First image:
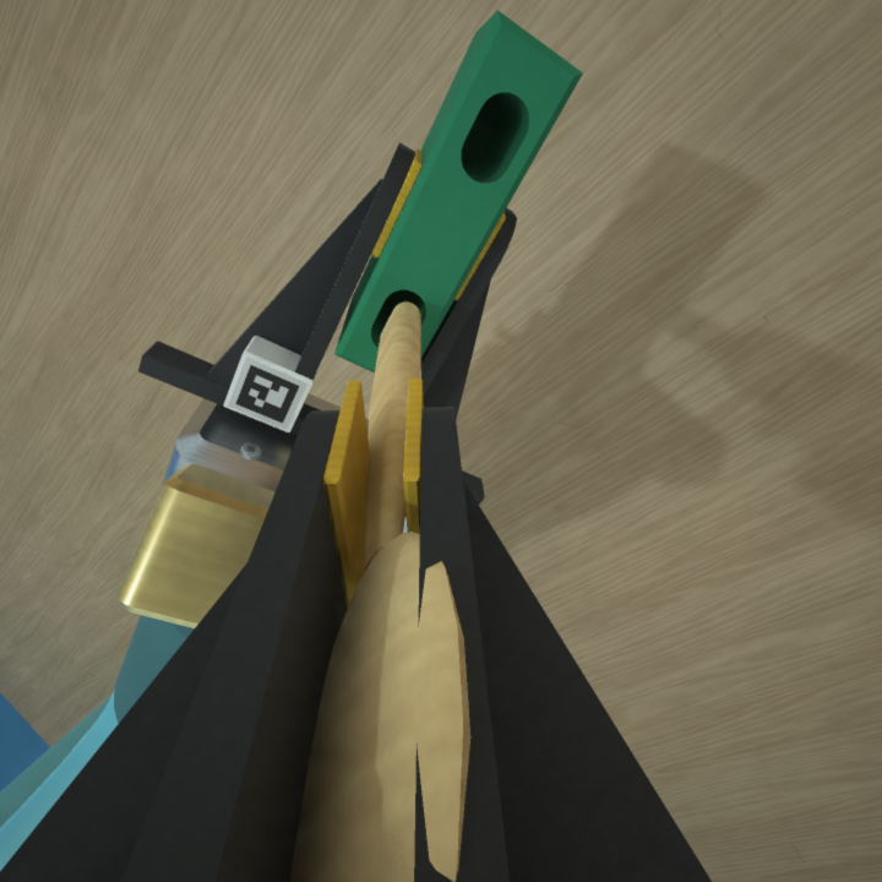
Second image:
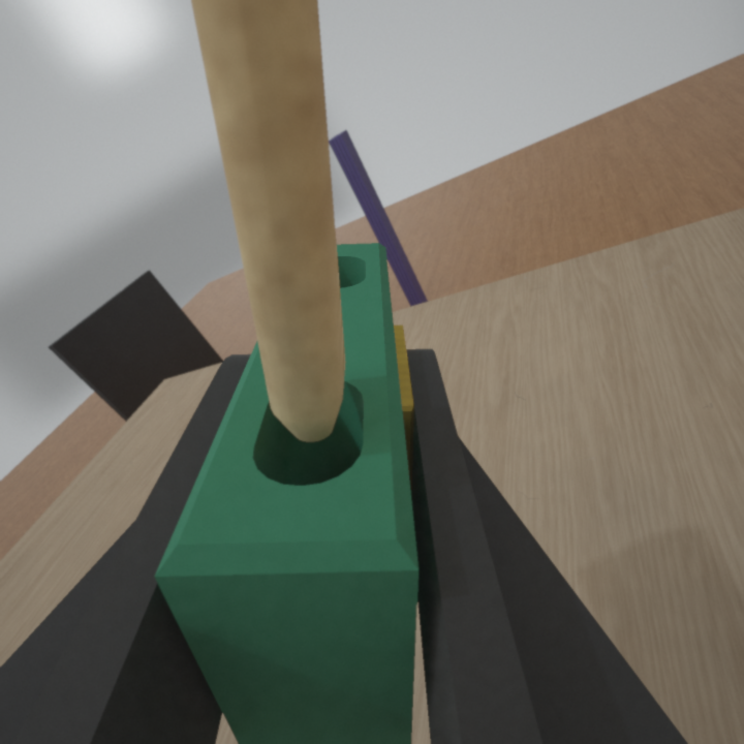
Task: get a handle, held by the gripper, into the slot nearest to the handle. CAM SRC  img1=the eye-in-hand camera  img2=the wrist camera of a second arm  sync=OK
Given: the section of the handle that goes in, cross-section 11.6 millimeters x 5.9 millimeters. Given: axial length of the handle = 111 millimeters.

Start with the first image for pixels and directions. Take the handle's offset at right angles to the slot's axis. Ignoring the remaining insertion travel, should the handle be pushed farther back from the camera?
Yes.
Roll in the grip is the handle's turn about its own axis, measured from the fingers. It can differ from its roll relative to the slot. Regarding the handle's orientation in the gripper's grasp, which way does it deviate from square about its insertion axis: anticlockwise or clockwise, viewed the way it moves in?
Clockwise
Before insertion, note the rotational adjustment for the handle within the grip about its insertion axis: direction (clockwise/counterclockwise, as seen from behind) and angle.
Counterclockwise, 30°
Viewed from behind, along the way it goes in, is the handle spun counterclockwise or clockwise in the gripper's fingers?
clockwise
